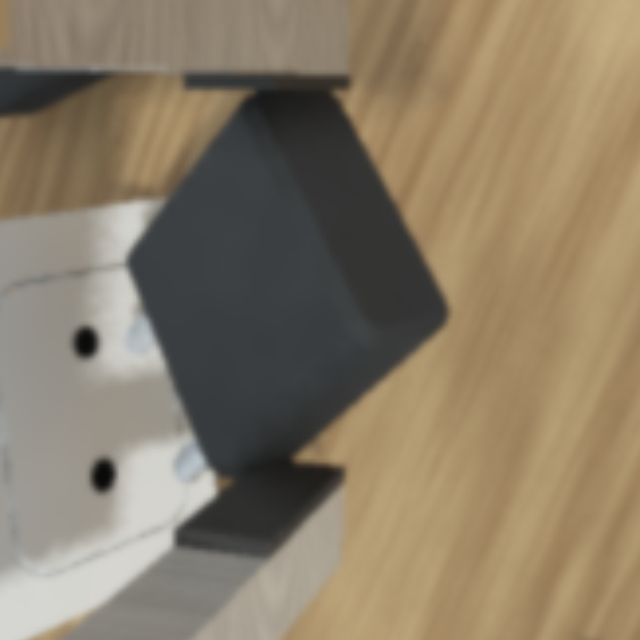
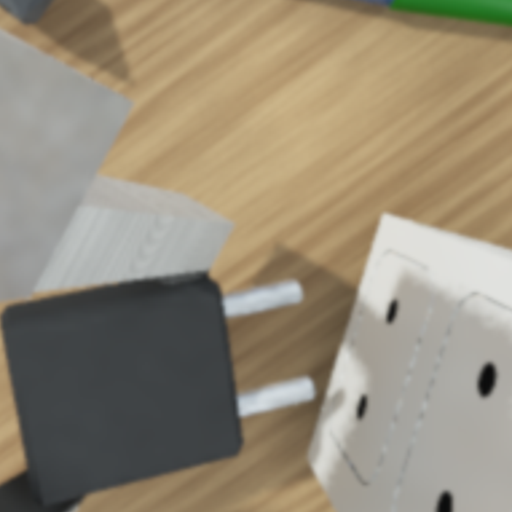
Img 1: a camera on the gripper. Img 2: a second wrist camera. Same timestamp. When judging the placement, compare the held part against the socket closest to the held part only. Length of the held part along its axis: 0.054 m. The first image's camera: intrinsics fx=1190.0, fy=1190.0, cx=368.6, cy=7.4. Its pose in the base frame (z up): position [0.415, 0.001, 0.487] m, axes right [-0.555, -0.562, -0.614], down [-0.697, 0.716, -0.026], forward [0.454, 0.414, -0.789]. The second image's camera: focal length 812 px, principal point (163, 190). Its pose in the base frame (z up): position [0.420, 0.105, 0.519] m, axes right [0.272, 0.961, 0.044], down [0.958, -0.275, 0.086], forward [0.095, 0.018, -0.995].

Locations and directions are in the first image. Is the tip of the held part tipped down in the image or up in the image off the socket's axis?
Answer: Down
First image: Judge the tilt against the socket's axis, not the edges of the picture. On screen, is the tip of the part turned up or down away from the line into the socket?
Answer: down
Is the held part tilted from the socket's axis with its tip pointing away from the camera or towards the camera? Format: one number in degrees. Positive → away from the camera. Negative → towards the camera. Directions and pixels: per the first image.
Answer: 16
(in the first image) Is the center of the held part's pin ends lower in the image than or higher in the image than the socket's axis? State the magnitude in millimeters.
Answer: 0.0 mm
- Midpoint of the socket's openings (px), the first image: (94, 408)
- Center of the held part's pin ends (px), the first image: (160, 404)
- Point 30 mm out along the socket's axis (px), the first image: (239, 399)
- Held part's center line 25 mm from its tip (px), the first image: (238, 320)
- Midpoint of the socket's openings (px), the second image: (376, 359)
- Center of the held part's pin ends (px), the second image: (304, 339)
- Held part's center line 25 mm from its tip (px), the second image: (175, 368)
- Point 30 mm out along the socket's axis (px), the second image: (223, 316)
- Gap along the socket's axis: 14.3 mm
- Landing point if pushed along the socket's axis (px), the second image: (376, 359)
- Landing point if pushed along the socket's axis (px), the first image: (95, 408)
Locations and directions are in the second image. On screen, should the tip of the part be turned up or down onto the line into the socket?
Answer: down
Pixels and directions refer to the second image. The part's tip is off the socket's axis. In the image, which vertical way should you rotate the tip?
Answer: Down
